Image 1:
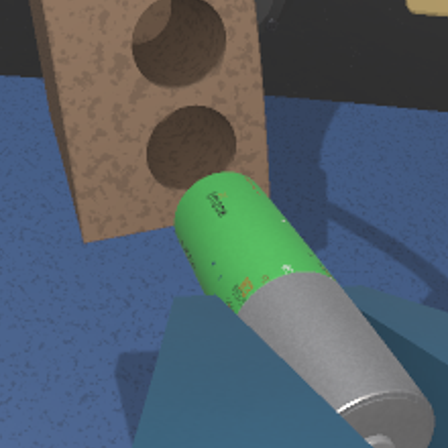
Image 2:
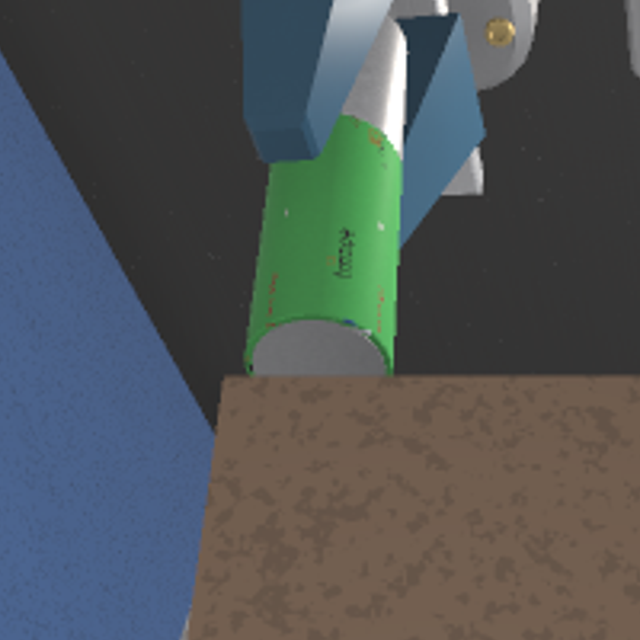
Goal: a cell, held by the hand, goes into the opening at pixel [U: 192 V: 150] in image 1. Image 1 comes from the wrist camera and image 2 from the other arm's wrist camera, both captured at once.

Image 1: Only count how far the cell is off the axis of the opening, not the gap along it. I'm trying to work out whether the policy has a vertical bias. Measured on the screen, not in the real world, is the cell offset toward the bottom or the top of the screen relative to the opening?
Bottom
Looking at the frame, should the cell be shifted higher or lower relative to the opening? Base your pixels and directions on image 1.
Higher
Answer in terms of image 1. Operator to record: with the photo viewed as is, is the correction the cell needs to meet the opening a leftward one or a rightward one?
Leftward
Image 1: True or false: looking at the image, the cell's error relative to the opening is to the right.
True
